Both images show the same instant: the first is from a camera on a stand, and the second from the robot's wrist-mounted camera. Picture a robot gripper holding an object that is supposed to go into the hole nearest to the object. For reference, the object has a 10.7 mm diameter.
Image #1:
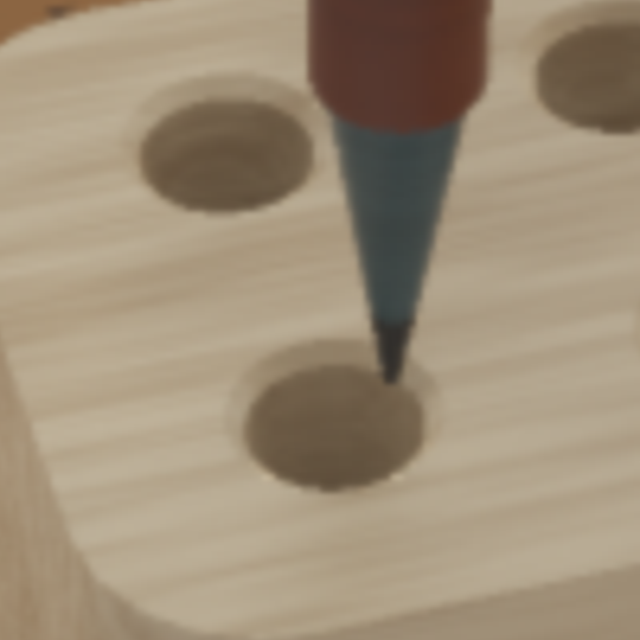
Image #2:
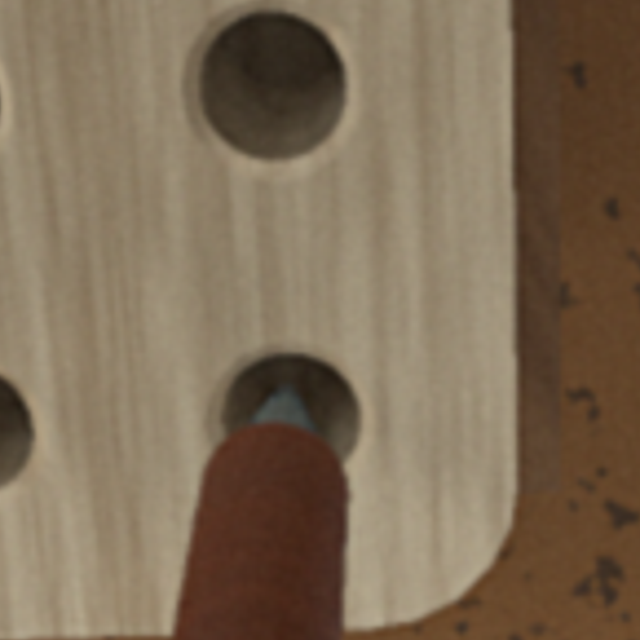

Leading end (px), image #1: (391, 378)
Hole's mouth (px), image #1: (334, 414)
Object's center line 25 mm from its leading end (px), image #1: (398, 69)
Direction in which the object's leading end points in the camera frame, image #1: [-0.10, 0.73, 0.68]
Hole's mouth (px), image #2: (291, 425)
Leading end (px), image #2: (287, 389)
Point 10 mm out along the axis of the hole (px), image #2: (286, 471)
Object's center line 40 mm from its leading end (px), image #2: (265, 572)
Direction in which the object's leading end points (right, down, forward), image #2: [0.00, -0.48, 0.88]
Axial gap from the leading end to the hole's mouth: 2.0 mm
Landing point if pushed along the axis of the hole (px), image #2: (288, 380)
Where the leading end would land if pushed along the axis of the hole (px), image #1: (392, 401)
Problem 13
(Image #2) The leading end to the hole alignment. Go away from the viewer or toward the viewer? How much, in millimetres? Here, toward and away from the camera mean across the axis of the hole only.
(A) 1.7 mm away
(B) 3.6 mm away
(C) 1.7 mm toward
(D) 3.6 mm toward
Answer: B
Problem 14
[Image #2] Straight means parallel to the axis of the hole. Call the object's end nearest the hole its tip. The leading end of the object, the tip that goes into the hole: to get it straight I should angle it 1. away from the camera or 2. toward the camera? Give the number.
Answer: 2
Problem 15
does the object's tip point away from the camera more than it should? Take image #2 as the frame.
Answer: yes
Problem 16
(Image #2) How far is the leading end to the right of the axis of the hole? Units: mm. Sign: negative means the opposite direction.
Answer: -0.6
